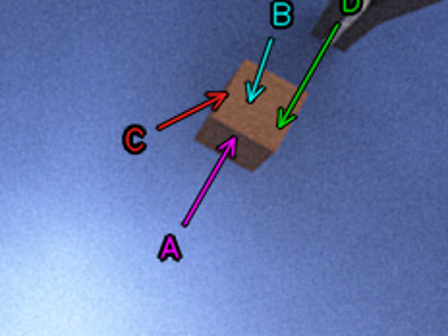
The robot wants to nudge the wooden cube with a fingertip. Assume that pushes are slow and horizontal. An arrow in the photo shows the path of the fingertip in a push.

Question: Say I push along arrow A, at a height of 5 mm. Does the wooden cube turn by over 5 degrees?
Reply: No.
